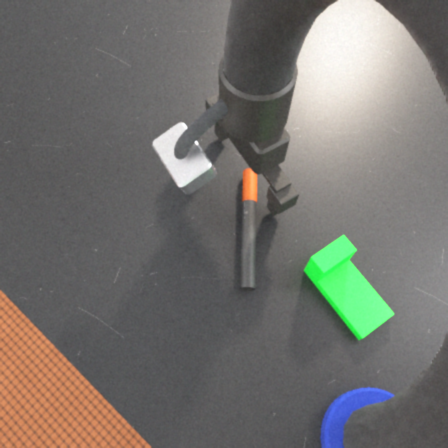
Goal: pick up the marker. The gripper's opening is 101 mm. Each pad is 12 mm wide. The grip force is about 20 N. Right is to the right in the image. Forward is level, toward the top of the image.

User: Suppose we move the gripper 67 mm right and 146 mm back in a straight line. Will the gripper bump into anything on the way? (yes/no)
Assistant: yes
